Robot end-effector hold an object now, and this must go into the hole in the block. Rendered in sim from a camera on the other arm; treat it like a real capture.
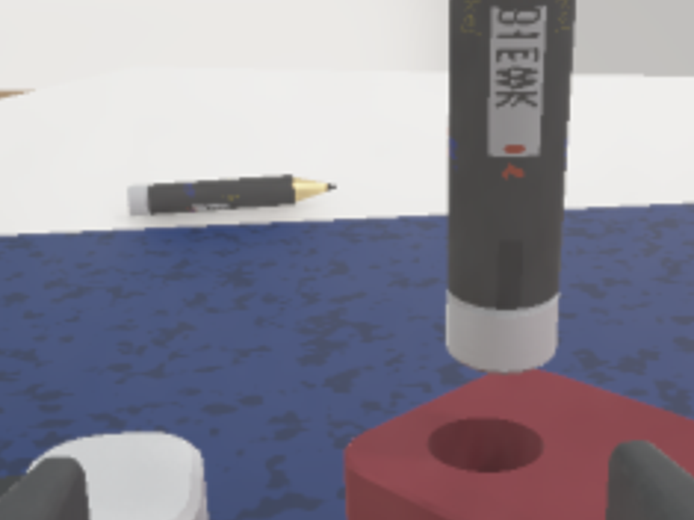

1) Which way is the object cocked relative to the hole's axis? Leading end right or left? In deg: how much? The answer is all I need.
1.1° left
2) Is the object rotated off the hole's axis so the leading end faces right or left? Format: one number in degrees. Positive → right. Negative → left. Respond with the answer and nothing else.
-1.1
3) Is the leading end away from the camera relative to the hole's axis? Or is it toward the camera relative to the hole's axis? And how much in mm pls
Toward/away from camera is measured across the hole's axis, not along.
0.5 mm toward
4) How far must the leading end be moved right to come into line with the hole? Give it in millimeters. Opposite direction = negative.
-1.9
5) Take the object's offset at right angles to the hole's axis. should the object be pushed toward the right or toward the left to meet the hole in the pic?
toward the left
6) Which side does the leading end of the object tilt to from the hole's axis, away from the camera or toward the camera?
away
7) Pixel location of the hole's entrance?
(485, 443)
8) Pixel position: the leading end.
(500, 351)
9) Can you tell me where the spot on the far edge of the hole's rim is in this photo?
(485, 417)
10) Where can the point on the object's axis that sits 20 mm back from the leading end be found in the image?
(505, 207)
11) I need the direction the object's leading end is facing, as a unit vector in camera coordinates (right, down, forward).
[0.04, 0.90, 0.43]
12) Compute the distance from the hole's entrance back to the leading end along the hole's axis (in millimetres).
13.8
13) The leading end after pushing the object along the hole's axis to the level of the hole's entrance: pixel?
(499, 445)
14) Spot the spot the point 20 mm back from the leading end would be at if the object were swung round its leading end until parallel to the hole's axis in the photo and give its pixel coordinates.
(502, 202)
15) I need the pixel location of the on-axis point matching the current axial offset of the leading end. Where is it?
(485, 349)
